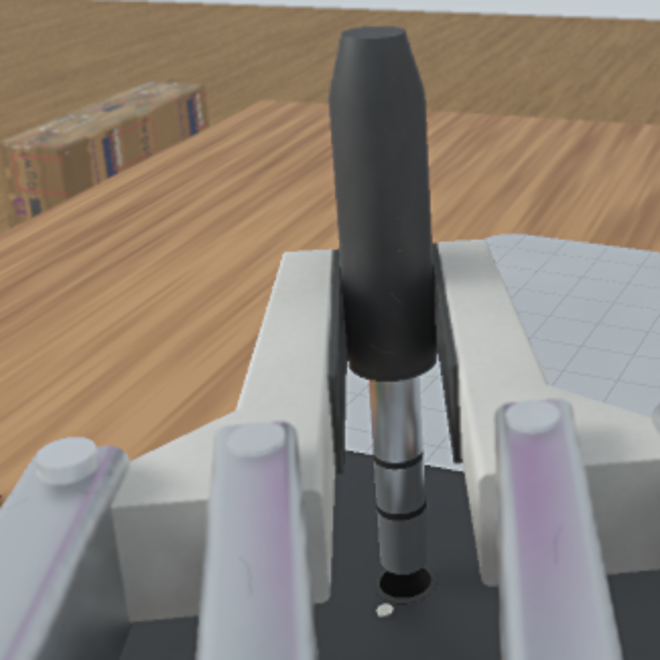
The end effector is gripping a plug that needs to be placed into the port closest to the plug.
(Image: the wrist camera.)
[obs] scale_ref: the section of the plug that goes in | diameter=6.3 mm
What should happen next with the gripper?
It's lined up and straight, so slide it straight in.
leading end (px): (405, 564)
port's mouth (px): (405, 581)
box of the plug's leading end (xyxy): [388, 553, 422, 575]
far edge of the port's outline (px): (404, 564)
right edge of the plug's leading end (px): (422, 562)
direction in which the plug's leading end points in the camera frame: [0.02, 0.94, 0.33]
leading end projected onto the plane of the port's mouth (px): (406, 581)
